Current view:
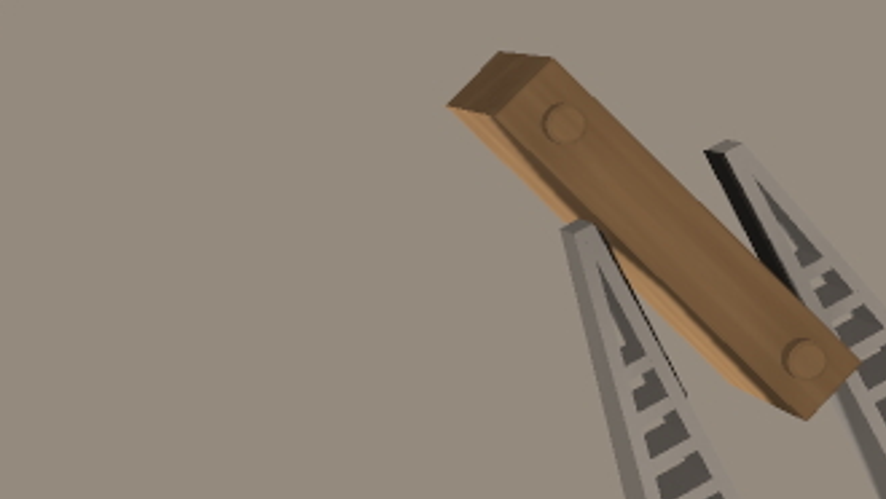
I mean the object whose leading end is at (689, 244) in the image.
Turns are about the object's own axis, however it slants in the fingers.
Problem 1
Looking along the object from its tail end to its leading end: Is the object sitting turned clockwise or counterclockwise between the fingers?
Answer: Clockwise
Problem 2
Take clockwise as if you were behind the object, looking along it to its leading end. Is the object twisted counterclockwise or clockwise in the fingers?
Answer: Clockwise
